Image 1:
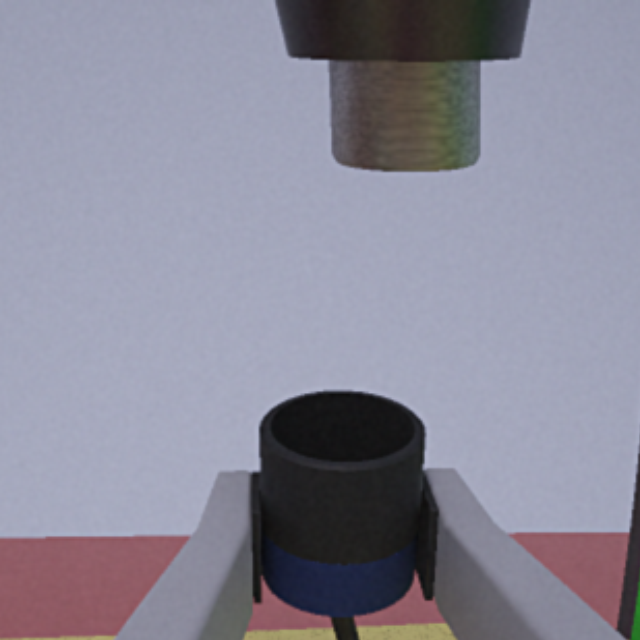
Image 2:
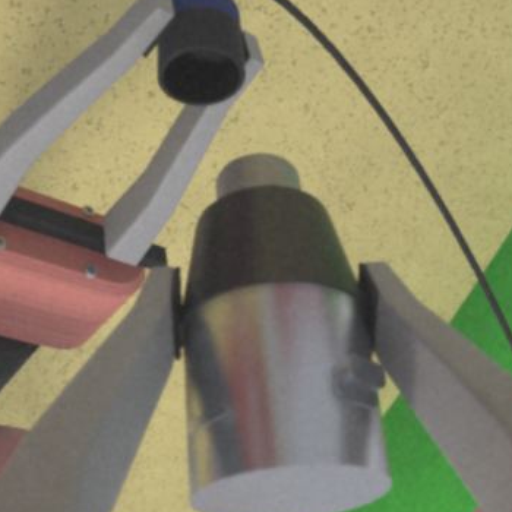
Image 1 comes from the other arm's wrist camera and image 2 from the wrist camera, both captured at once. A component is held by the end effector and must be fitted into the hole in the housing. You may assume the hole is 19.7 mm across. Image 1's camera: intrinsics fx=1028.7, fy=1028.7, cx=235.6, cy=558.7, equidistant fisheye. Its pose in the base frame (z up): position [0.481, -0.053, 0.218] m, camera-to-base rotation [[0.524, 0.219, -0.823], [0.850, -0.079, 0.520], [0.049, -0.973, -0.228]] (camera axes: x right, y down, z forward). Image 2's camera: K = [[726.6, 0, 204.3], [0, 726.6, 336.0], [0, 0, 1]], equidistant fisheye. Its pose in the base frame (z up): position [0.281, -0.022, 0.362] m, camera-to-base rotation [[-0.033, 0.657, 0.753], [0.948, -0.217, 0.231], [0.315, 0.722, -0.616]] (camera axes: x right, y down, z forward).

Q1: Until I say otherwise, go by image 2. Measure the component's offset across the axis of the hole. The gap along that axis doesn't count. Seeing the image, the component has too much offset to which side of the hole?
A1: The right

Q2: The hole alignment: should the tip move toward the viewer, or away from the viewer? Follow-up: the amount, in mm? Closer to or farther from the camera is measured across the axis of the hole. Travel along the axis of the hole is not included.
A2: 0.7 mm away

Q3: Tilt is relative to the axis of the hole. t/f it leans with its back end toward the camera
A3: true

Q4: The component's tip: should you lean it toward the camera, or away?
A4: toward
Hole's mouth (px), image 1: (342, 425)
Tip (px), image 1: (406, 159)
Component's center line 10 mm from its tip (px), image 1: (405, 84)
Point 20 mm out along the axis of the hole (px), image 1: (345, 287)
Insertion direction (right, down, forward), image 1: [0.03, 0.81, 0.58]
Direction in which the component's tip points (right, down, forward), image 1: [0.06, 0.85, 0.52]
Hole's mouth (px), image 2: (201, 77)
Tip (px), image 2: (257, 180)
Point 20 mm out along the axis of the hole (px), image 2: (203, 136)
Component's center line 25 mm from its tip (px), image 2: (267, 271)
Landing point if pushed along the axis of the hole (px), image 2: (247, 72)
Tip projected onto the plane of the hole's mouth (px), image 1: (396, 398)
